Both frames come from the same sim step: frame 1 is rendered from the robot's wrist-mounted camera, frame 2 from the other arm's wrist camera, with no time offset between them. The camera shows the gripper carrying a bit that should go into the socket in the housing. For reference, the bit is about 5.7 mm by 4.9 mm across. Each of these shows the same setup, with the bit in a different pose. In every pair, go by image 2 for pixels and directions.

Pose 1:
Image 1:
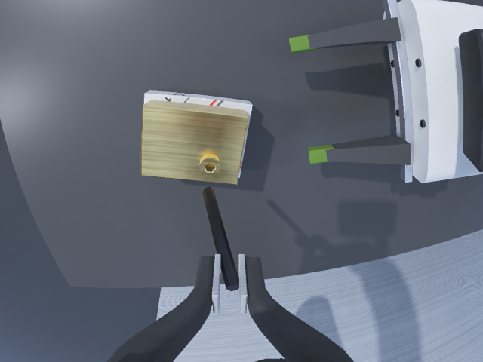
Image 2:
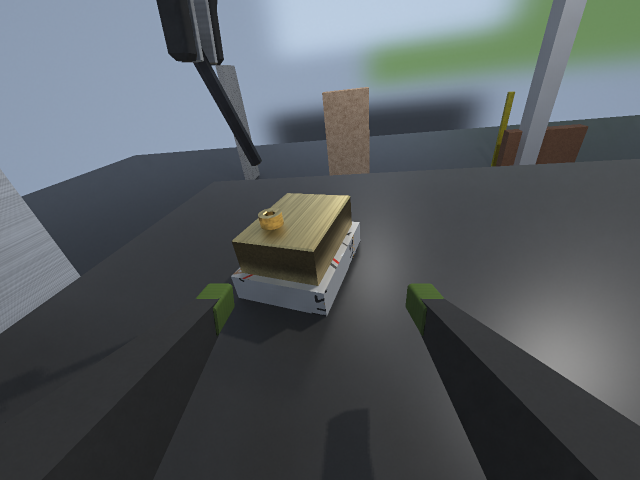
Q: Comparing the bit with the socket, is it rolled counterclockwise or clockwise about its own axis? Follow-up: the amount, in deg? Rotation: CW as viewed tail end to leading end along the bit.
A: counterclockwise, 13.1°

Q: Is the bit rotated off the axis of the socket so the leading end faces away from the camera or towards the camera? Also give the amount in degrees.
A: away, 2.4°

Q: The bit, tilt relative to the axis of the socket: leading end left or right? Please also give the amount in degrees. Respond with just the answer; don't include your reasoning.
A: right, 16.0°

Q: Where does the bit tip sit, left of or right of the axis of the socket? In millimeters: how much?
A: left, 0.6 mm
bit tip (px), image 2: (257, 163)
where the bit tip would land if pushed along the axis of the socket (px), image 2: (268, 212)
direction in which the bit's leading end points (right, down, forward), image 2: [0.36, 0.73, 0.58]

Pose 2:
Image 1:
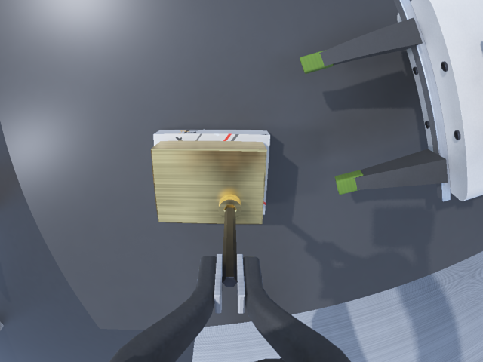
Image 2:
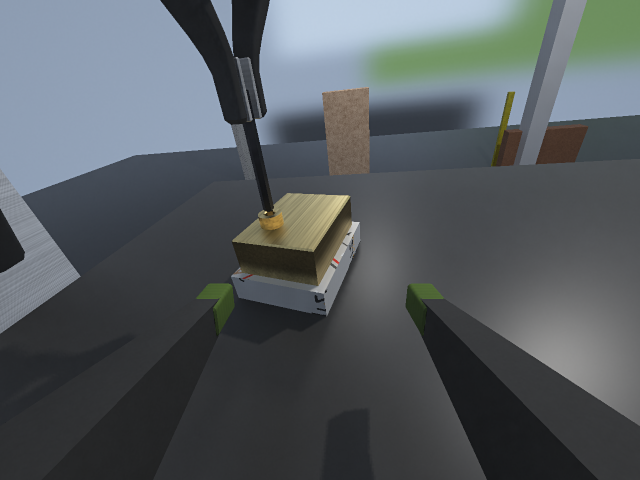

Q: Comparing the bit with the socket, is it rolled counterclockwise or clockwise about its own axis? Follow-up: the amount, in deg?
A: 0.0°

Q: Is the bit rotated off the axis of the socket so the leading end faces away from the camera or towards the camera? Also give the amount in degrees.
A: 0.0°

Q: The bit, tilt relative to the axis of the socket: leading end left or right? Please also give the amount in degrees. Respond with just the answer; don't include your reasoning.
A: 0.0°

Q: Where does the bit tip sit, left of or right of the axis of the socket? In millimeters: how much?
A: 0.0 mm
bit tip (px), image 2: (268, 209)
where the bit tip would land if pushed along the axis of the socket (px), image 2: (269, 213)
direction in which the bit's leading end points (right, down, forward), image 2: [0.11, 0.85, 0.52]
